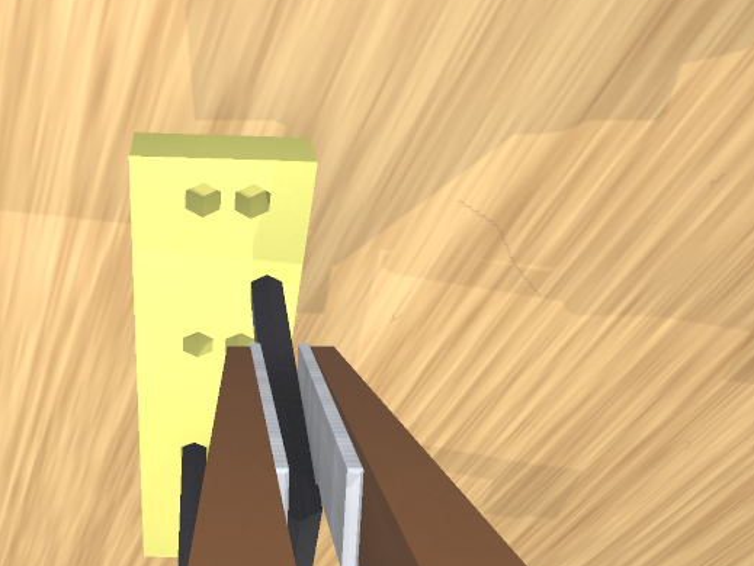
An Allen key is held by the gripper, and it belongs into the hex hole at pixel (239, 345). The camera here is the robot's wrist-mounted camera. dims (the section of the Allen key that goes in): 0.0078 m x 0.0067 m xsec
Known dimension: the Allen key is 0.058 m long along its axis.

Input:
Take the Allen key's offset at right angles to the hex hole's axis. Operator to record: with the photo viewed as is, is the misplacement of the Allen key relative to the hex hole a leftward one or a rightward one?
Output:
Rightward
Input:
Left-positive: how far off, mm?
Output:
-7.3 mm
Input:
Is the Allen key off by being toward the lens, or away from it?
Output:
Toward the lens, 23.2 mm.
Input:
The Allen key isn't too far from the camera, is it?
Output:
No, it isn't.
